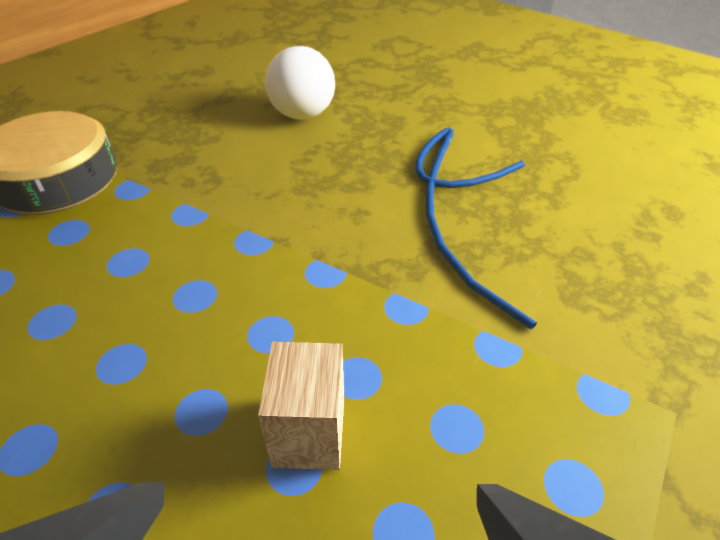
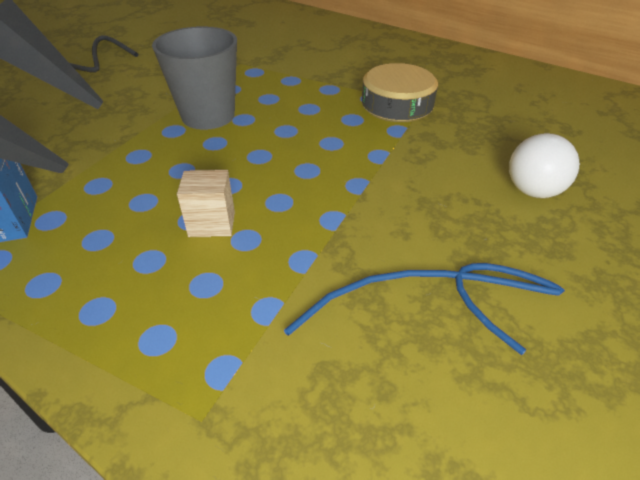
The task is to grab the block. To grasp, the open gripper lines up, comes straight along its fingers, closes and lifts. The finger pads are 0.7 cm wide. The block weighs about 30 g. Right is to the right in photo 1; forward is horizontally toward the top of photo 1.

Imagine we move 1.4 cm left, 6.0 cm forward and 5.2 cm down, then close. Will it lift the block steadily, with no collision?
No.

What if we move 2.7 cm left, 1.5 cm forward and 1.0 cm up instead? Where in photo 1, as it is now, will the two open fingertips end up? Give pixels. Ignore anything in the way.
[63, 417] and [366, 419]

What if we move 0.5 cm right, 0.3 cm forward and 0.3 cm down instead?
[191, 485] and [493, 487]

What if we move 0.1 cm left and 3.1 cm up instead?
[119, 431] and [492, 433]

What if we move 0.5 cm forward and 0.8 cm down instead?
[177, 486] and [470, 488]

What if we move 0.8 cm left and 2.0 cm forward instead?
[154, 420] and [437, 422]

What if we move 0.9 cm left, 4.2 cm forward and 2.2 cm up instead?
[149, 308] and [432, 310]
